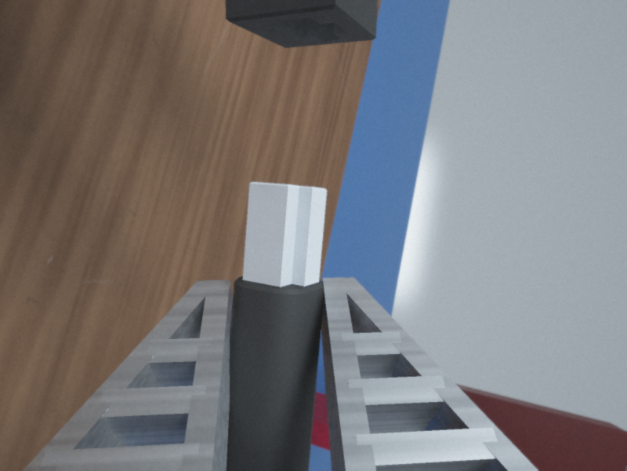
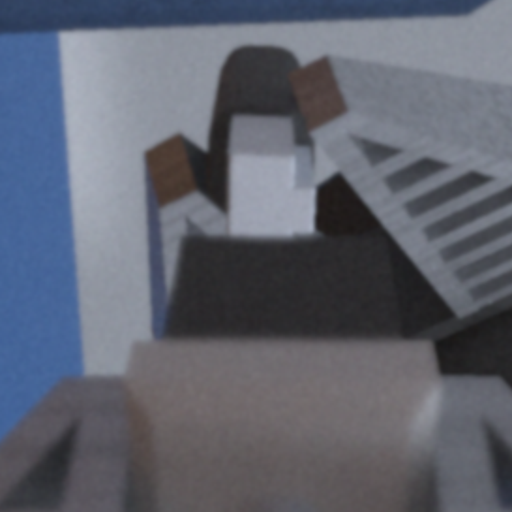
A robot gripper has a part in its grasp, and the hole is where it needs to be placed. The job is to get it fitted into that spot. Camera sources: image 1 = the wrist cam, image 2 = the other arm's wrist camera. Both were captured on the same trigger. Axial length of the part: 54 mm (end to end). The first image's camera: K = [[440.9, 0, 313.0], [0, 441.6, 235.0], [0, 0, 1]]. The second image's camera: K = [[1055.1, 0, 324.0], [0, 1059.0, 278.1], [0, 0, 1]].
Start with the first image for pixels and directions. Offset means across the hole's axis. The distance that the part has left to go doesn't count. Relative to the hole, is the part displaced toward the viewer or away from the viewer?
Away from the viewer
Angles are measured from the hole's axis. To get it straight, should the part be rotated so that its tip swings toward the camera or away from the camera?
Toward the camera
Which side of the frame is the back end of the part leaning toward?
Left
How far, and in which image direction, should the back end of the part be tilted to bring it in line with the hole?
4° to the right
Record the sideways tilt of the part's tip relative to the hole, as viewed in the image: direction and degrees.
Right, 4°
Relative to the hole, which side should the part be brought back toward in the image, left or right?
Right
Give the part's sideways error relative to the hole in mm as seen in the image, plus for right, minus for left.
-2.3 mm
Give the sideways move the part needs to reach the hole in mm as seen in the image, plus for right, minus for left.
+2.3 mm
